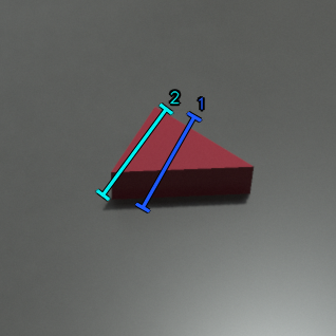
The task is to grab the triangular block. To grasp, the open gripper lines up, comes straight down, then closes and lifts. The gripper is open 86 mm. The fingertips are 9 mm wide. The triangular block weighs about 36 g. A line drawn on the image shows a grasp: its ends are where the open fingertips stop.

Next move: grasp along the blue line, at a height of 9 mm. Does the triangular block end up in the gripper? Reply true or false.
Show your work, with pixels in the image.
Open fingertips: [142, 207] and [194, 116]
Way in: clear.
The fingers overlap it by 9 mm from their tips.
Width at the pads: 48 mm
Once gripped, the pads press on it about 25° from head-on.
Weight: about 36 g
Center of mass: [172, 160], 2 mm horizontally from the middle of where it's gripped
The pads can hold that.
Answer: true
